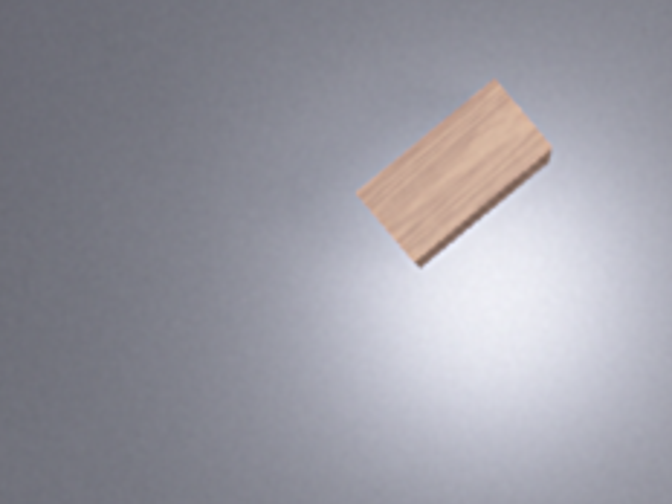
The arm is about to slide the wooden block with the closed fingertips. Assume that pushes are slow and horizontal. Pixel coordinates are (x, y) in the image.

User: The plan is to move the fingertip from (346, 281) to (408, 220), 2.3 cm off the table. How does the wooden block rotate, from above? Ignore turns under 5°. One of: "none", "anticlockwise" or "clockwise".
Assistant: none
